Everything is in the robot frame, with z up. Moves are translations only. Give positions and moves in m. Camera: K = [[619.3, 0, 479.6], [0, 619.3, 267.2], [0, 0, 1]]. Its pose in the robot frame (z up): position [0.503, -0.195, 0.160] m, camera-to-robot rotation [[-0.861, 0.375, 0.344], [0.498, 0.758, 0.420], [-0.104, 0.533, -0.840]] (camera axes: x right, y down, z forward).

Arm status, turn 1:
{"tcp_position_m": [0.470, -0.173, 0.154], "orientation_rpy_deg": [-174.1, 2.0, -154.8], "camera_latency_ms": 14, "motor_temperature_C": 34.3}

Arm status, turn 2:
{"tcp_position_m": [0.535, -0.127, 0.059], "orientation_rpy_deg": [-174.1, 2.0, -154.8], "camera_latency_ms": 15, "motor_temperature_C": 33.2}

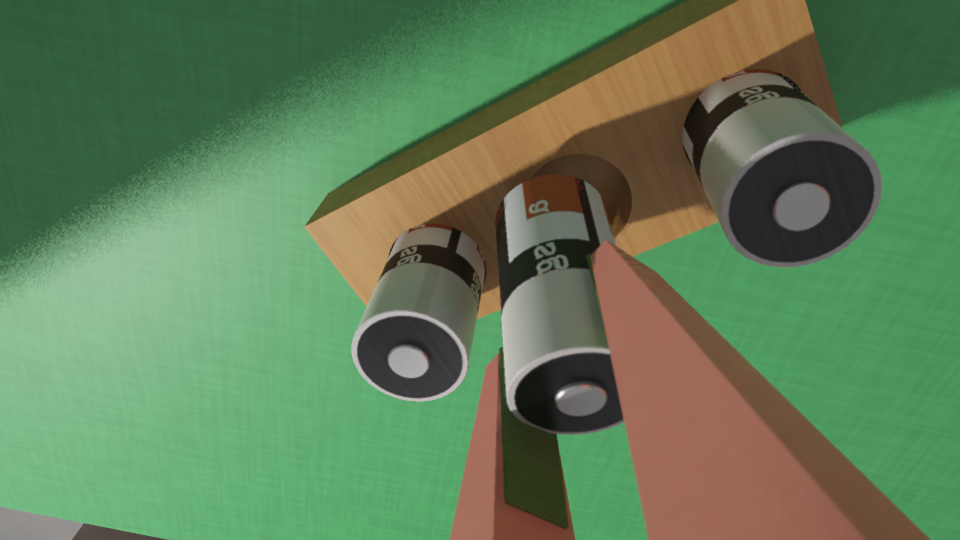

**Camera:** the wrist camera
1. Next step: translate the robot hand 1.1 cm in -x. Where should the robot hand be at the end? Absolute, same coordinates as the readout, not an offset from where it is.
[0.524, -0.127, 0.059]
